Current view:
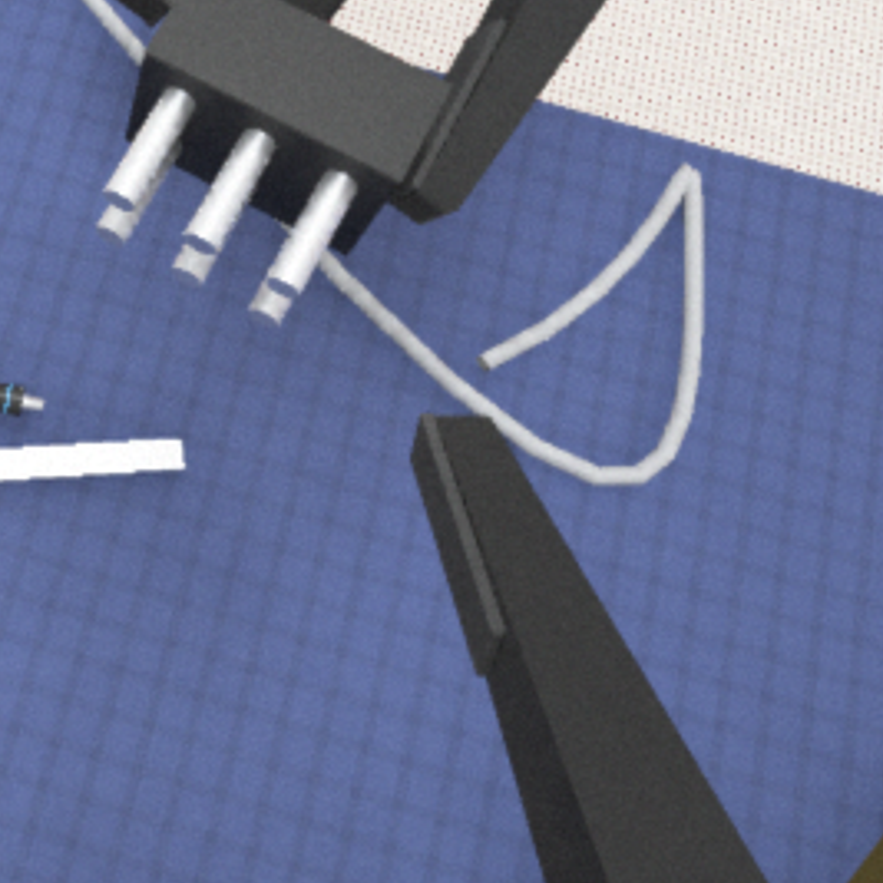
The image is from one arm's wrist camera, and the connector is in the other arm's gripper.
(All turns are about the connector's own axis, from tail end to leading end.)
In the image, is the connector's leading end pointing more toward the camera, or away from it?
Toward
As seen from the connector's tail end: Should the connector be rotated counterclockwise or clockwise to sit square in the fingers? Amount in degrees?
18 degrees counterclockwise
